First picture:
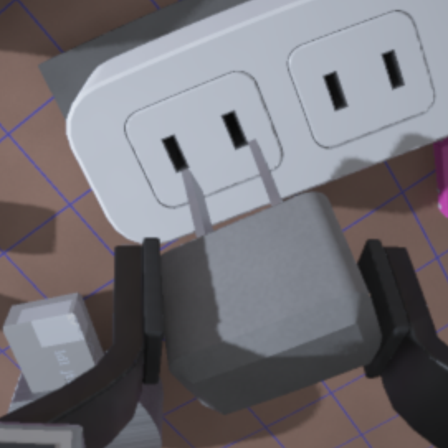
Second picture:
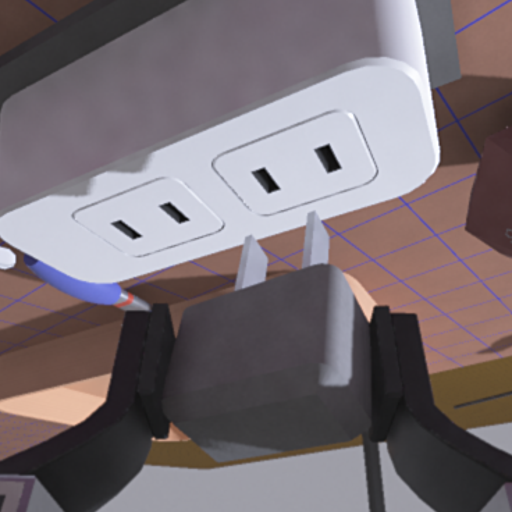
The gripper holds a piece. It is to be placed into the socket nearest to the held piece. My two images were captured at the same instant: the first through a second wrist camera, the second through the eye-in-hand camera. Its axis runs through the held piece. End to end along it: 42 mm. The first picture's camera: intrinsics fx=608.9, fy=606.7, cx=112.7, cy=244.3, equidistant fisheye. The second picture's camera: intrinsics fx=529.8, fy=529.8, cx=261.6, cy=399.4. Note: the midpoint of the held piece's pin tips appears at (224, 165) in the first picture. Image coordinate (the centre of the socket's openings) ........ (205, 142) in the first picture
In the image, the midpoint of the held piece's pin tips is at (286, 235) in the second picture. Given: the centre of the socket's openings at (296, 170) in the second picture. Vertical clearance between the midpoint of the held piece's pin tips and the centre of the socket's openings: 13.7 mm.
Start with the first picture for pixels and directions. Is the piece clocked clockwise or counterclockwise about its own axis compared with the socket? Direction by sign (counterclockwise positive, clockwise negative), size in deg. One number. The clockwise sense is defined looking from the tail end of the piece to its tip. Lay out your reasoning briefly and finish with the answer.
Across its tip, its midline runs from (188, 181) to (260, 149)
Matched to the socket, that would run from (187, 179) to (261, 151)
So it's rolled about 4° counterclockwise
So: 4
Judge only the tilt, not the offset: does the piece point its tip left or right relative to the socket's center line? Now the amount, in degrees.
Left, 4°
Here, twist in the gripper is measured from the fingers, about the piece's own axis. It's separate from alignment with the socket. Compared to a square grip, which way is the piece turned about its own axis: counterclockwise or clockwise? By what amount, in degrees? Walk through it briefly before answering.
Across its tip, its midline runs from (188, 181) to (260, 149)
Square in the fingers, that would run from (184, 167) to (262, 164)
So it's rolled about 28° counterclockwise
So: Counterclockwise, 28°
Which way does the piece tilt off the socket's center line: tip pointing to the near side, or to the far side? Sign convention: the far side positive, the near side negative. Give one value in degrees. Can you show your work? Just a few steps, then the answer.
Tip at (224, 165)
30 mm back along its center line: (265, 301)
If it were straight, that would be at (242, 242)
The difference has a component of 70.0 px to the far side
At about 6.26 px/mm, that's 70.0 / 6.26 = 11.2 mm
Its tail end leans asin(11.2 / 30) = 22° that way, so its tip points to the near side
So: -22
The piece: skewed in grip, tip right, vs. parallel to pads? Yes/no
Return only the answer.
No
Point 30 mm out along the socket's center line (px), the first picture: (215, 201)
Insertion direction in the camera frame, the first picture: [0.09, -0.46, 0.89]
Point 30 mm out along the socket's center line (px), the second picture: (307, 317)
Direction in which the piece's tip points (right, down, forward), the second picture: [0.11, -0.82, 0.56]
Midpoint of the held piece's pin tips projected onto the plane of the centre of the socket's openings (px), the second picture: (282, 171)
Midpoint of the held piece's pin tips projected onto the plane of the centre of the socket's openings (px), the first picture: (218, 142)
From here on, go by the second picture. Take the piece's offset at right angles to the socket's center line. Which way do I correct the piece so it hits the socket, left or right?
right
